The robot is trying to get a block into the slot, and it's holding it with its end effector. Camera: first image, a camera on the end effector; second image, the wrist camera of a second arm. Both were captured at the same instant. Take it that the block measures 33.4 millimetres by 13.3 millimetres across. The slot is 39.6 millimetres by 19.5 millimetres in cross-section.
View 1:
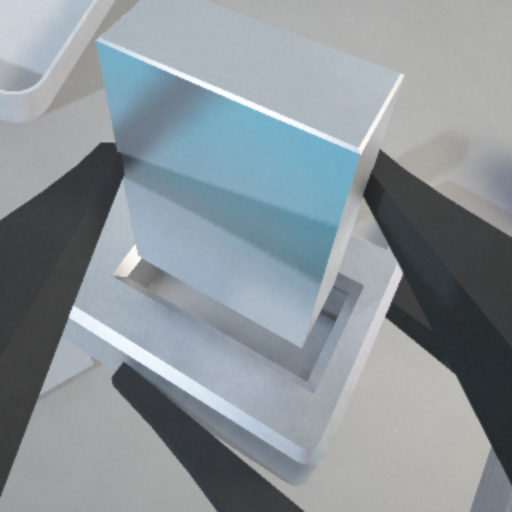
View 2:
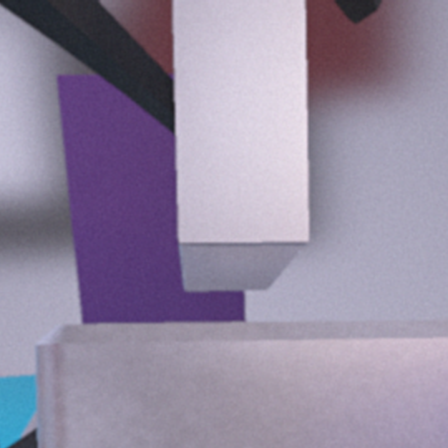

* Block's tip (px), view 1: (234,270)
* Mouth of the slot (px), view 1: (237,280)
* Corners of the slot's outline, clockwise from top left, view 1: (179,201), (350,288), (308,377), (125,272)
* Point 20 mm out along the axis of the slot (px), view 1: (241,225)
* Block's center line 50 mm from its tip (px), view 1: (245,69)
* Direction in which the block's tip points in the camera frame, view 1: [-0.01, 0.66, 0.75]
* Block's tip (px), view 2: (233,272)
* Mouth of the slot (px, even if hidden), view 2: (254,339)
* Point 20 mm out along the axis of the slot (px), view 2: (251,184)
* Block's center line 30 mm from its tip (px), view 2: (228,36)
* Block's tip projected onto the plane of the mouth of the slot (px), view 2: (234,339)
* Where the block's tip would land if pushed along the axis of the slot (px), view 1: (232,292)

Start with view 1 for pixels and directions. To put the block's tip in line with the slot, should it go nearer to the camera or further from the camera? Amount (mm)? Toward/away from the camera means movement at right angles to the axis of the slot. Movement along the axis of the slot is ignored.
Further, 2.5 mm

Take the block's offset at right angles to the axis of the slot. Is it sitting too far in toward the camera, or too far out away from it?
Too far in toward the camera

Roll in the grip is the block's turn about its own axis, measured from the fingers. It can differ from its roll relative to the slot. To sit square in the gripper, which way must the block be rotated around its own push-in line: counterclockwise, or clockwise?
It must be rotated counterclockwise, by 30 degrees.

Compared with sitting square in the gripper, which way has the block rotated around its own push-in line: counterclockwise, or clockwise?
It has rotated clockwise, by 30 degrees.

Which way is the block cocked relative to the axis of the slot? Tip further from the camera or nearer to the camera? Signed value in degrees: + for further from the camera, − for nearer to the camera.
0

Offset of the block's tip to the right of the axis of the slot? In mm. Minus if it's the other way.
-0.7

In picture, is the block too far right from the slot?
No

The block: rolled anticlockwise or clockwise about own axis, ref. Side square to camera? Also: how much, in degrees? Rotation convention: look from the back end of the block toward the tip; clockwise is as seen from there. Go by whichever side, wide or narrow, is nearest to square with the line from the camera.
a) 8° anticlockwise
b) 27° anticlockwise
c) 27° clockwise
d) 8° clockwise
c
